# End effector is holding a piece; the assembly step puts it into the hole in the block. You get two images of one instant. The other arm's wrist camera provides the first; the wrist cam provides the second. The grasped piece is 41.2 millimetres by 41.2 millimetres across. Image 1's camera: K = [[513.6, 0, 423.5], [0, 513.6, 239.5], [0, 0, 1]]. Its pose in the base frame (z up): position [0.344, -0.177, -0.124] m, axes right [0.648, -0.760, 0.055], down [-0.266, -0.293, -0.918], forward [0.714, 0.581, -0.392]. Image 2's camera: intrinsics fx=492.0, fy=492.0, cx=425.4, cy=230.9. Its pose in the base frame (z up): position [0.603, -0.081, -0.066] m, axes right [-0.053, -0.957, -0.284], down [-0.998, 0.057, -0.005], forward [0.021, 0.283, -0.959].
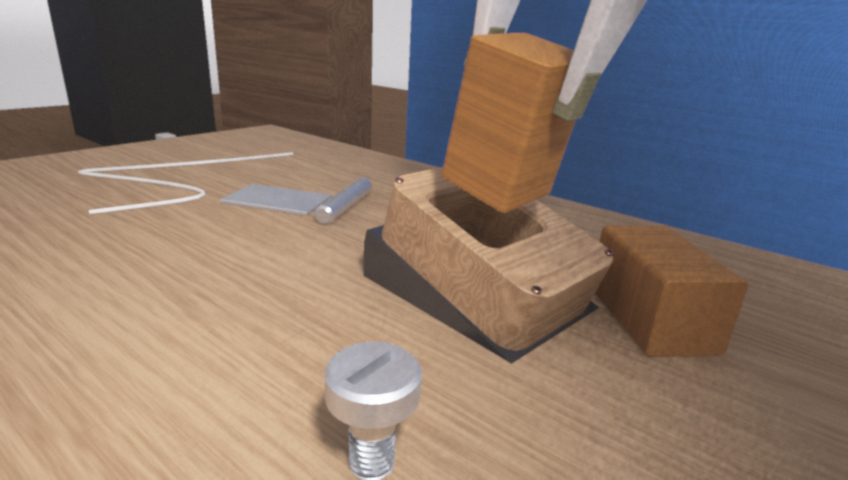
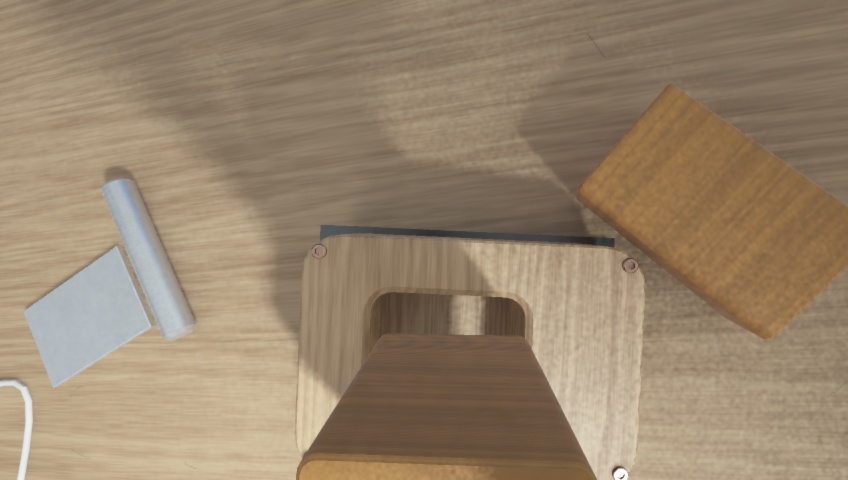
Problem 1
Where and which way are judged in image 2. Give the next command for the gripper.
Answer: Tilt the piece's rear end 3.7 deg right, pivoting on its leading end. Turn it 2.6 deg clockwise, as seen from its rear end. Move the piece 4.2 mm to the near side. Then slide it straight in.
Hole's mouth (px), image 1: (487, 211)
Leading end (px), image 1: (495, 184)
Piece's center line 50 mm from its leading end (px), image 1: (523, 86)
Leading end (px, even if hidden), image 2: (452, 408)
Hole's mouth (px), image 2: (445, 374)
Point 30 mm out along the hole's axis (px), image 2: (448, 409)
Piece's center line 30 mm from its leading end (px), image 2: (450, 465)
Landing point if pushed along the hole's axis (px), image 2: (450, 387)
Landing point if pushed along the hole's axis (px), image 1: (484, 214)

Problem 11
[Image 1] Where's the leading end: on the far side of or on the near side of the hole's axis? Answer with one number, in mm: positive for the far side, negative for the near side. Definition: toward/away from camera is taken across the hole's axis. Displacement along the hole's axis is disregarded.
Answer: -4.3

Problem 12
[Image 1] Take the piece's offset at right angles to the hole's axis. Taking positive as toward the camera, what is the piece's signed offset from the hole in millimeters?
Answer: +4.3 mm
